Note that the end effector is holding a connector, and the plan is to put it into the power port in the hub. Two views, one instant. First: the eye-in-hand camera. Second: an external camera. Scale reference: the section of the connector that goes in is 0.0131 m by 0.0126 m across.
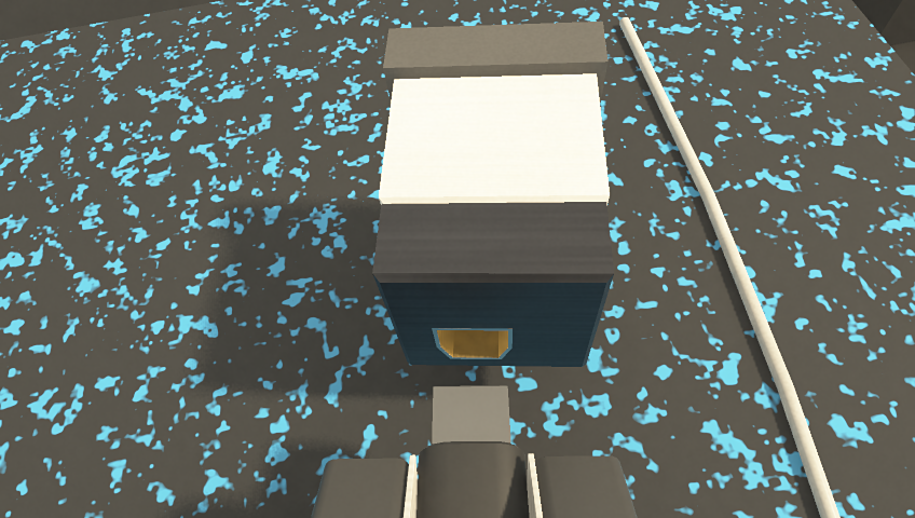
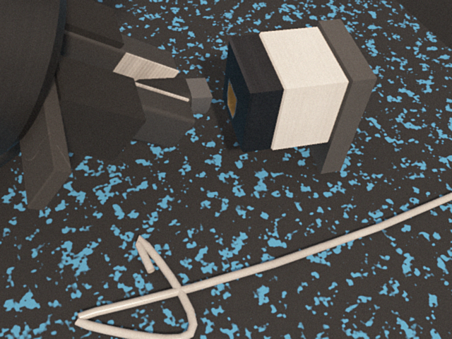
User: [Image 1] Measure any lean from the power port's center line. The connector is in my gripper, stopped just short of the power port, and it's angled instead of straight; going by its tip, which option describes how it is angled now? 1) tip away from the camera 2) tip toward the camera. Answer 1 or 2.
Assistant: 1
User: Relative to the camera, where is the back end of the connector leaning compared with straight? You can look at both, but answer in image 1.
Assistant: Toward the camera
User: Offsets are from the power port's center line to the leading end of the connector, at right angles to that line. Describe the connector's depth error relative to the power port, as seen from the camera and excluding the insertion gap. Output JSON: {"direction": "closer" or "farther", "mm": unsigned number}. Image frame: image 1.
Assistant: {"direction": "closer", "mm": 4.2}
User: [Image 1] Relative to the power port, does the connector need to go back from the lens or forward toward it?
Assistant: Back from the lens, 4.2 mm.
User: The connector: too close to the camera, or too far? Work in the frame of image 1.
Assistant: Too close
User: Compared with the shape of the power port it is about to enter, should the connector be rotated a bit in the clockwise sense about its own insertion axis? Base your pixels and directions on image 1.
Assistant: No
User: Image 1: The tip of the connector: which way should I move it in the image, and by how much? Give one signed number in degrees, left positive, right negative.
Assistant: -3°
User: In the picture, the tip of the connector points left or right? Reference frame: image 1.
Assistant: left
